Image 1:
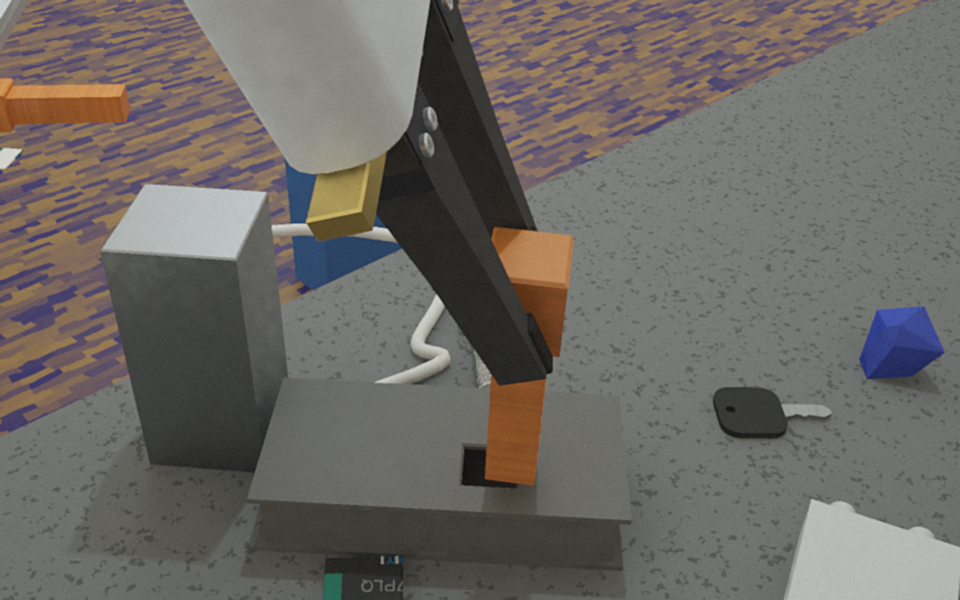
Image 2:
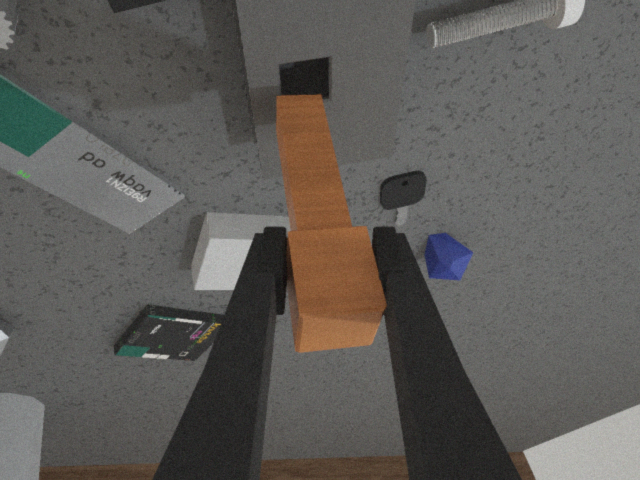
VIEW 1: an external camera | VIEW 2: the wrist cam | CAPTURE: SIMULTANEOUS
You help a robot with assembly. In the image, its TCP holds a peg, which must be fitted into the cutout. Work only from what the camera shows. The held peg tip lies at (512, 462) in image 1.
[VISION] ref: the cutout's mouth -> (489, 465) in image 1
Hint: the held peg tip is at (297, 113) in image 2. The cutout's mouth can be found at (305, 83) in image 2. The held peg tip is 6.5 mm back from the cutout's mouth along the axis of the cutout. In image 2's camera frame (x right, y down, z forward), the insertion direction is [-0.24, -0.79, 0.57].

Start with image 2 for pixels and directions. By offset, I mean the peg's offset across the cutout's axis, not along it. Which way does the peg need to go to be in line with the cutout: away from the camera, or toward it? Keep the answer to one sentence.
It needs to go toward the camera.

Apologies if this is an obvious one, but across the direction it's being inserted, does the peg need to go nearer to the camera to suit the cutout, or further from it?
nearer

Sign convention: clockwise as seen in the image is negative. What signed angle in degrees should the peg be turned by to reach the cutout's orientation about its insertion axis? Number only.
5

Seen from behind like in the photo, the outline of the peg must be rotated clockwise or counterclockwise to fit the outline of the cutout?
counterclockwise

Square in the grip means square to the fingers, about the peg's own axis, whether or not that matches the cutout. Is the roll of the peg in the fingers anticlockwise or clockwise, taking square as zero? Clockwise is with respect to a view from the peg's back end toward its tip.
Clockwise

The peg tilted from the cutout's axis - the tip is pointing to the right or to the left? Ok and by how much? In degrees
Right, 5 degrees

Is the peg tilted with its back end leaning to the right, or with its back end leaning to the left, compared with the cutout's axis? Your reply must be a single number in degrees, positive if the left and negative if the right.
+5

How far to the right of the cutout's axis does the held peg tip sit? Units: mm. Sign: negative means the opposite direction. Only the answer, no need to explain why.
-6

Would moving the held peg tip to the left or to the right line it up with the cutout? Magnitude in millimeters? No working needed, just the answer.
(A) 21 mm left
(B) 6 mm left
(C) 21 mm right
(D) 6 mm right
D
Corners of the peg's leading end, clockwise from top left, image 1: (491, 441), (538, 447), (534, 485), (484, 478)
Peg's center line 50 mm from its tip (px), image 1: (521, 356)
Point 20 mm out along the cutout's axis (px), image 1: (492, 422)
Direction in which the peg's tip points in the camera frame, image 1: [-0.03, 0.74, 0.67]
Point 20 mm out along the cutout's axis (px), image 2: (318, 119)
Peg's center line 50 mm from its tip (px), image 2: (317, 218)
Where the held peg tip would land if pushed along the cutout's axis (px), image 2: (294, 101)
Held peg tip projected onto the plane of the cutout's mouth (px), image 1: (511, 476)

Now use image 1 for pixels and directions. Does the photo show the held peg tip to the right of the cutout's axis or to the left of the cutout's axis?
Right

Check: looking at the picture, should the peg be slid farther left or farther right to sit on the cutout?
Farther left

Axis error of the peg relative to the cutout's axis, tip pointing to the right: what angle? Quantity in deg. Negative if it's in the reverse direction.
0
